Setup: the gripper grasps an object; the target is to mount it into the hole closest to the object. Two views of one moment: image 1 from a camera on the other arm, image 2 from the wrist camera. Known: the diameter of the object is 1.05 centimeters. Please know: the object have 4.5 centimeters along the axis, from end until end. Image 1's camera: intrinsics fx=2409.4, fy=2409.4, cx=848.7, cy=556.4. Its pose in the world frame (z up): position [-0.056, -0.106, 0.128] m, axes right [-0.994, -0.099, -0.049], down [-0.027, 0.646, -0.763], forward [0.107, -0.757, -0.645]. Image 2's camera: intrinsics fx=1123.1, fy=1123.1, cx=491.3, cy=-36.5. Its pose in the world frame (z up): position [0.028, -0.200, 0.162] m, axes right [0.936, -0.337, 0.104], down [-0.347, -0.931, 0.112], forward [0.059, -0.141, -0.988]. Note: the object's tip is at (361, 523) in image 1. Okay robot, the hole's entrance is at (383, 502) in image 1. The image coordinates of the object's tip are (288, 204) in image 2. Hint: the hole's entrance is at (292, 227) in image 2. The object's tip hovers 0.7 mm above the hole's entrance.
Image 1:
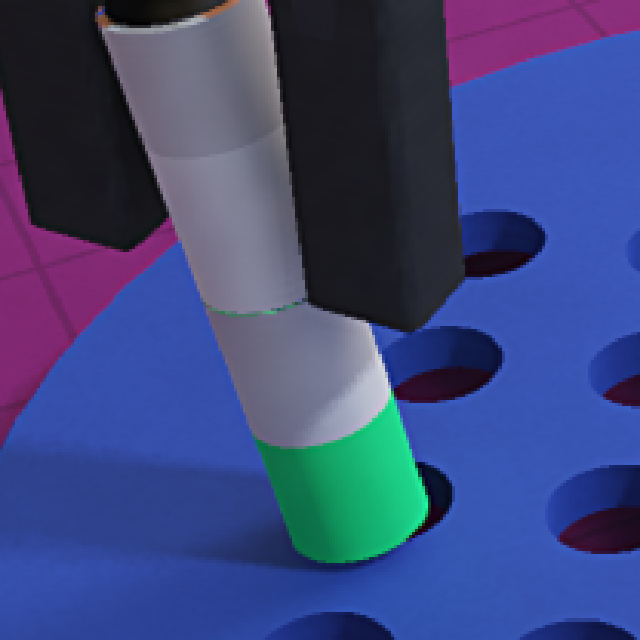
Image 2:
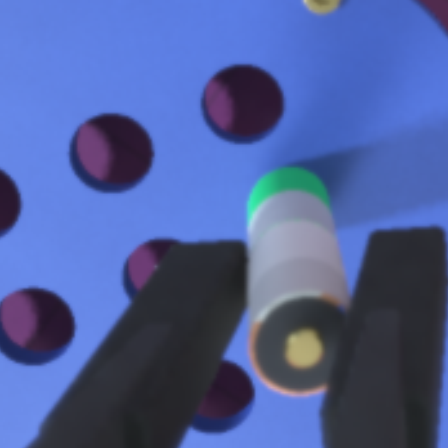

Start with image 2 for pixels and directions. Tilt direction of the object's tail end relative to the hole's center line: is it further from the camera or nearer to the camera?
Nearer
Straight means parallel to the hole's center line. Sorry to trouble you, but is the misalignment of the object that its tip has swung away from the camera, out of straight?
Yes
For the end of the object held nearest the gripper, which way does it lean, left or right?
right
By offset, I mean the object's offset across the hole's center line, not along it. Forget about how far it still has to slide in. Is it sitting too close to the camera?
Yes
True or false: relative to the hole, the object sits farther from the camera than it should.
False
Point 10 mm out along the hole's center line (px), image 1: (360, 397)
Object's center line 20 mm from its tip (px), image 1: (283, 301)
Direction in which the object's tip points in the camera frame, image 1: [0.15, 0.78, 0.61]
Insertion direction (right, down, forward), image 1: [0.05, 0.76, 0.65]
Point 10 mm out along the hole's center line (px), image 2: (287, 255)
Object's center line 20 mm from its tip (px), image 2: (294, 256)
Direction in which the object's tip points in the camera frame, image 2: [-0.21, -0.10, 0.97]
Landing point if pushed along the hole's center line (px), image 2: (289, 203)
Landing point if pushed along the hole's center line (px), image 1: (362, 529)
